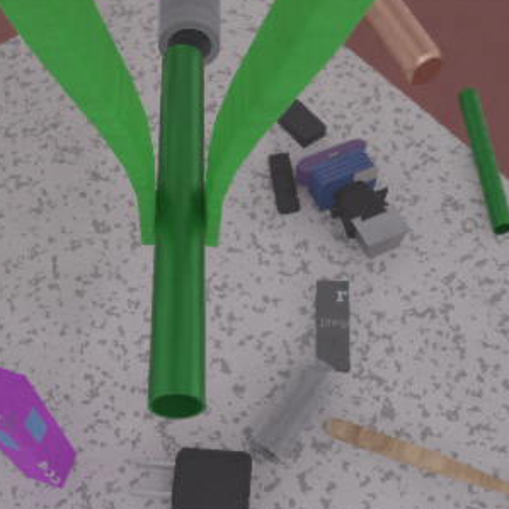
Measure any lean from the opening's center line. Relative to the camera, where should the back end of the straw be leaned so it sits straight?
Away from the camera
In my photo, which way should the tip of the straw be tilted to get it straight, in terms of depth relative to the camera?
Toward the camera
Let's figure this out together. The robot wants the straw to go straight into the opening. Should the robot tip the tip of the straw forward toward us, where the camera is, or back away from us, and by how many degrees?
Forward toward us, 10 degrees.
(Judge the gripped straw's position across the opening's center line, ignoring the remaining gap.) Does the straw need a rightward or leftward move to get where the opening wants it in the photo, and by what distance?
Rightward, 1.5 mm
